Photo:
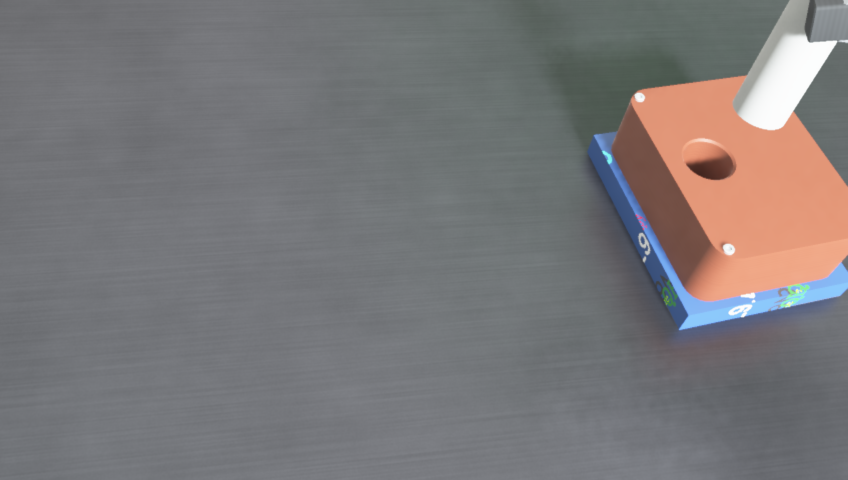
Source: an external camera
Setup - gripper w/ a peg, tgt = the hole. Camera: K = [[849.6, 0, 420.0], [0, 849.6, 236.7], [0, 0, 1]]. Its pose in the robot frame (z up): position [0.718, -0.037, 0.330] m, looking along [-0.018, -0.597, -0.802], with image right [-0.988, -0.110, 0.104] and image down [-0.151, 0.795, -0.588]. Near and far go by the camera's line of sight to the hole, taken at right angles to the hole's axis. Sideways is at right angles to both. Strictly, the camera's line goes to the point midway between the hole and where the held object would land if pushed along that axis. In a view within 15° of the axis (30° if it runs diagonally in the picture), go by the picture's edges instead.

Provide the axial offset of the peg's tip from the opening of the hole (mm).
49.6
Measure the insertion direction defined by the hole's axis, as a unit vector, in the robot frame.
[0.00, 0.00, -1.00]
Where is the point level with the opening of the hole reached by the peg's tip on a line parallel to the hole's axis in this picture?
(712, 189)
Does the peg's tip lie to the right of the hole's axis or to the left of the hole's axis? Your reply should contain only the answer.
right
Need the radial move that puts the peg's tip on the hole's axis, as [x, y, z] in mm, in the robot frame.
[-0.2, -18.4, 0.0]
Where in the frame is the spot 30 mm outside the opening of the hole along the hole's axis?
(734, 113)
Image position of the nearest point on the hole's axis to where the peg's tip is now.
(753, 80)
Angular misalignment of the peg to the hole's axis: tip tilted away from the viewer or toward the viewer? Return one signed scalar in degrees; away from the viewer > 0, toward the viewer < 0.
-8.4
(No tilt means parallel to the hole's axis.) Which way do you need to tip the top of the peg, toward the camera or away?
toward
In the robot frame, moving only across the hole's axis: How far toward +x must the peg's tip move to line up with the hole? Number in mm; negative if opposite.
-0.2
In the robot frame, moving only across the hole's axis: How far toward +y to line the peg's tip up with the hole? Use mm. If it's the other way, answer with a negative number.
-18.4
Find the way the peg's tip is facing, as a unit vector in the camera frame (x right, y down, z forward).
[-0.18, 0.67, 0.71]
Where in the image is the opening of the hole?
(708, 159)
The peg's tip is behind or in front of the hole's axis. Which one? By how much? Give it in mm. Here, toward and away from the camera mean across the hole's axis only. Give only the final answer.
16.6 mm in front
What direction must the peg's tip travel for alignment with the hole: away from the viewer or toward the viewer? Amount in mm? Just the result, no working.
16.6 mm away
